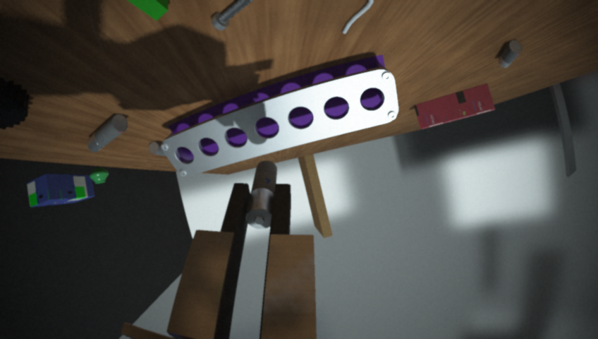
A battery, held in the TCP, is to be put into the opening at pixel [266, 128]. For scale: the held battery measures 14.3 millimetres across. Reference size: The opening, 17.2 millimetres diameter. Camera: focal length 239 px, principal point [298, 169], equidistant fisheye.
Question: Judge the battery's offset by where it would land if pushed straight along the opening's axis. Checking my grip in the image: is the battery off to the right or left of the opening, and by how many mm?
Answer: Right, 6.0 mm

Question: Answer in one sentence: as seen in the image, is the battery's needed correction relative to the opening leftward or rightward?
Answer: Its needed correction is leftward.

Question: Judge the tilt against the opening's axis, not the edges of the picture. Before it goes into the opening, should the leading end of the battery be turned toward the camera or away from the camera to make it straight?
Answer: toward

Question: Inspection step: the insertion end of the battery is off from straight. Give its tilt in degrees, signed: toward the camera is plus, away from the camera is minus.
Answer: -10.2°

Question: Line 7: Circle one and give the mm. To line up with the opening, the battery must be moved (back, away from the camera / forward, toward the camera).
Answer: Forward, toward the camera, 16.1 mm

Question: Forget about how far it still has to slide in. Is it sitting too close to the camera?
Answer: No
